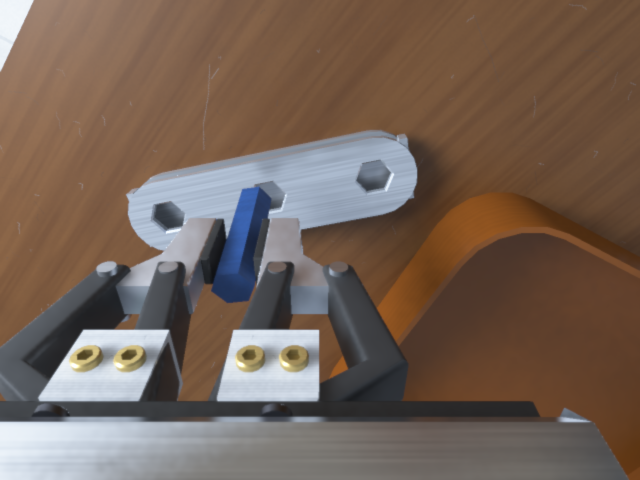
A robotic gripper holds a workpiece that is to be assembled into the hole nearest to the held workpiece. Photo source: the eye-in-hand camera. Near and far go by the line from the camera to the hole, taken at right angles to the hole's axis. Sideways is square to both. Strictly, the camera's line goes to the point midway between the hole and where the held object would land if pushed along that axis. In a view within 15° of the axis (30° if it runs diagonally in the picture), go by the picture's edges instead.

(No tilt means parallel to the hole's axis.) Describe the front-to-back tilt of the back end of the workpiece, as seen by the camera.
Leaning away from the camera

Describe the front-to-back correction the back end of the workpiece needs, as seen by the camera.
Leaning toward the camera

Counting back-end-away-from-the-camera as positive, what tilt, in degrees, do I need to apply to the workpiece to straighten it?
-9 degrees

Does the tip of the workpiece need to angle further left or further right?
Further right

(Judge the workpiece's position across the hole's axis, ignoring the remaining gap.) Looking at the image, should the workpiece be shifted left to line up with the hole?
No

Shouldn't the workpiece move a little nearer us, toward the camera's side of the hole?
No

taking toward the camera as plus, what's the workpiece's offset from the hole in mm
+6.8 mm

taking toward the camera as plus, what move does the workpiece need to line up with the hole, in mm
-6.8 mm
